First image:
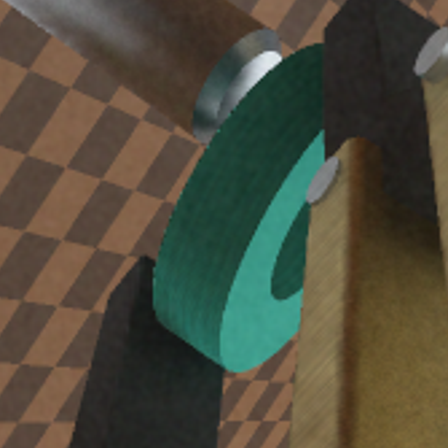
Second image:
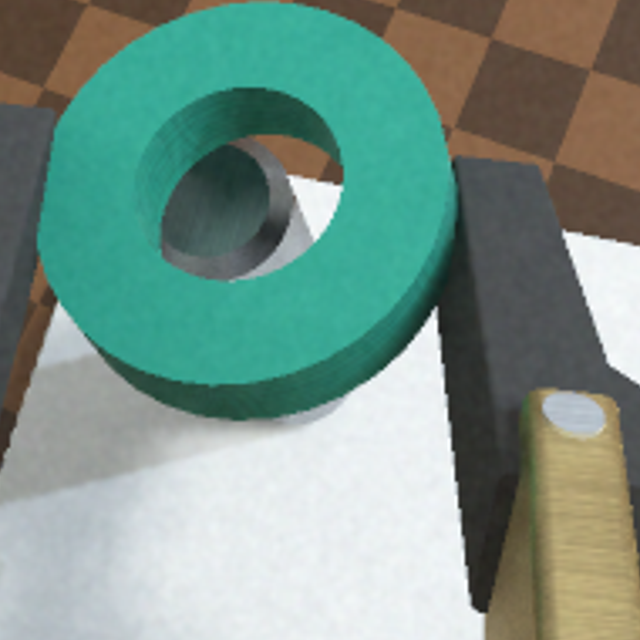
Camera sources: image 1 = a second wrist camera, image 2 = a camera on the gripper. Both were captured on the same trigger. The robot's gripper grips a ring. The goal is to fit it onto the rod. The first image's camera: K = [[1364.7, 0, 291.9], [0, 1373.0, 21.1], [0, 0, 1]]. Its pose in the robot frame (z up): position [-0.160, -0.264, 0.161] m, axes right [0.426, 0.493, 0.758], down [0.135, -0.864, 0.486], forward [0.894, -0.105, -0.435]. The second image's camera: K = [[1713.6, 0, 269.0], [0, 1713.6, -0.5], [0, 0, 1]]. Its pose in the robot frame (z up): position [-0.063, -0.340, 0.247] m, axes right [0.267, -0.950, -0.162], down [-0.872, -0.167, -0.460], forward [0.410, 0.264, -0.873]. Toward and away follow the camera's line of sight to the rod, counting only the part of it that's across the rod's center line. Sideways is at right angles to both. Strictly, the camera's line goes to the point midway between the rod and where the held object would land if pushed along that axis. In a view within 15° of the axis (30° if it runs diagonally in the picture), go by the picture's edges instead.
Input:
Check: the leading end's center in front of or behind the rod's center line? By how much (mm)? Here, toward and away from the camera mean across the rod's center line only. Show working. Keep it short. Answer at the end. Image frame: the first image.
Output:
The first image: leading end at (253, 186), rod at (250, 95)
The second image: leading end at (258, 225), rod at (209, 199)
Let g be the gap along the axis, d the offset away from the first image's camera, and s the offset downward in the first image
s ≈ 8.6 mm
In the first image it looks 6.4 mm out along the axis: 0.9 g + 0.43 d - 0.01 s = 6.4
In the second image it looks 2.9 mm across the axis (right is positive): 0.82 d + 0.57 s = 2.9
Solving: g = 8.4 mm, d = -2.4 mm
So: In front, 2.4 mm

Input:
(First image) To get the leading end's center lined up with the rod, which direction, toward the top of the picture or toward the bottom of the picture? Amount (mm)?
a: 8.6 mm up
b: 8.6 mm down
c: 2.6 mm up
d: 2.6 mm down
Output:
a

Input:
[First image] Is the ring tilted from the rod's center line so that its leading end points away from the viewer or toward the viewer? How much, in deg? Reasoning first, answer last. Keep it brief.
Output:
If it were straight, the ring would be seen about 67° from end-on
It's seen about 70° from end-on
Its tail end leans 70 - 67 = 3° away from the viewer, so its leading end points toward the viewer
So: Toward, 3 degrees
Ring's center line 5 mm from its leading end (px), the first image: (288, 207)
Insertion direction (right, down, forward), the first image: [-0.76, -0.49, 0.43]
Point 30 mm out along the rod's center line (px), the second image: (141, 72)
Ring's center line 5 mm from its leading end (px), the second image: (247, 202)
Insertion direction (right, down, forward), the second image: [0.16, 0.46, 0.87]
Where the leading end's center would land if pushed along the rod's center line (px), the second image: (272, 254)
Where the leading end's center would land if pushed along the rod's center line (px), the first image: (201, 148)
